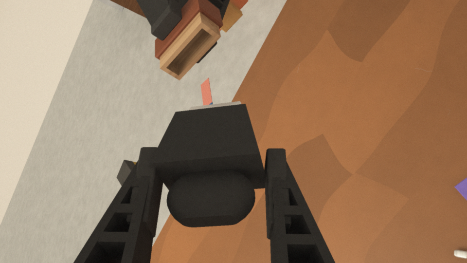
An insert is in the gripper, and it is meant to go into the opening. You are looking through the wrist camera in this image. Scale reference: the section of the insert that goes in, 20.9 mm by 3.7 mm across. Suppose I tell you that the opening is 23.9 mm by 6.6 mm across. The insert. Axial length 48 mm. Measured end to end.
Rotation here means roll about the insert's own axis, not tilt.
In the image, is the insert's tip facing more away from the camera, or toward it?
away
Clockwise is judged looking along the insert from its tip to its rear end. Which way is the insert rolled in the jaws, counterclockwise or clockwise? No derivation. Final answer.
clockwise
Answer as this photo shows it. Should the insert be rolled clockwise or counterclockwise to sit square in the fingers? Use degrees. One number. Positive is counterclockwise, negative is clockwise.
-11
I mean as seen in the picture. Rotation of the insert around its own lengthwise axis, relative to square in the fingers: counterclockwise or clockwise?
counterclockwise
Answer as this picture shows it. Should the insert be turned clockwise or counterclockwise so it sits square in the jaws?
clockwise
